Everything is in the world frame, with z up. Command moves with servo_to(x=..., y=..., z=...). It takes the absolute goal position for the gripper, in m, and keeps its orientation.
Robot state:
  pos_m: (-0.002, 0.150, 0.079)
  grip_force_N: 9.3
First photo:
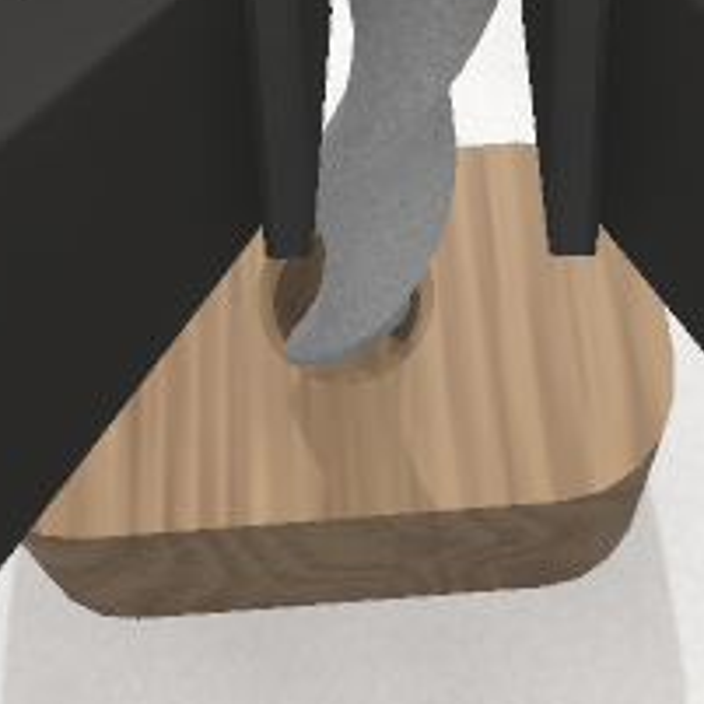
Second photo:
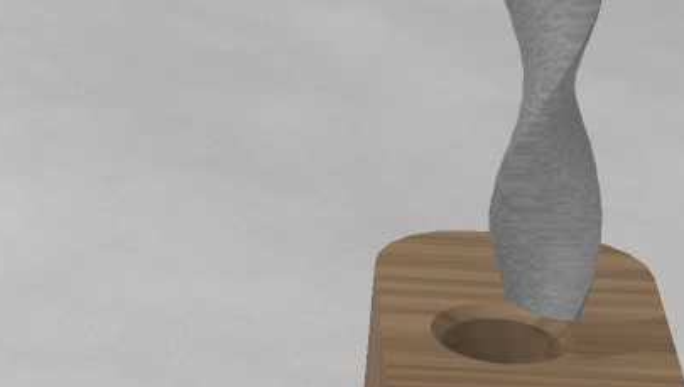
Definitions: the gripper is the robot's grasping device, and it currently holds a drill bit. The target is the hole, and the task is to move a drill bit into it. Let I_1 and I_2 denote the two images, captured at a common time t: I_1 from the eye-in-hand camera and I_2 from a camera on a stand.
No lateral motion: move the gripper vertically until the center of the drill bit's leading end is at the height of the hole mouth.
servo_to(x=-0.002, y=0.150, z=0.076)
